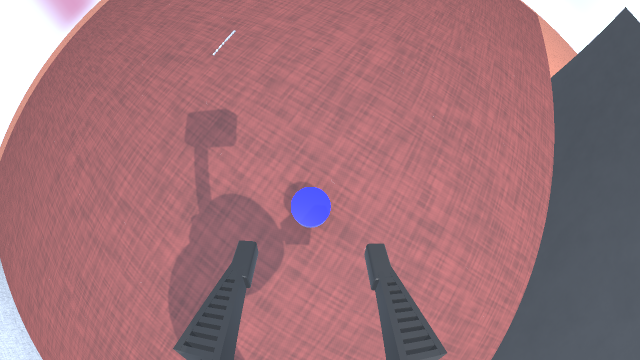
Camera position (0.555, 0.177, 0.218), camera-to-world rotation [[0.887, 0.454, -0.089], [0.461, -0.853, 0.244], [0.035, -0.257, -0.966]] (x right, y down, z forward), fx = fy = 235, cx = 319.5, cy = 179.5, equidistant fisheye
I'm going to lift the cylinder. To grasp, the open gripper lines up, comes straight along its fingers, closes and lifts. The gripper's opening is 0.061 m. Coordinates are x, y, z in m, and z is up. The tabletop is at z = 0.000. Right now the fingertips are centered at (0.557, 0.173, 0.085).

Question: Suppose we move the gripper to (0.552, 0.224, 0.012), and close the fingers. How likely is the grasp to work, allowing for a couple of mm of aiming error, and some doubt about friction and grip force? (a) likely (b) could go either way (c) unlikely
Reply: c
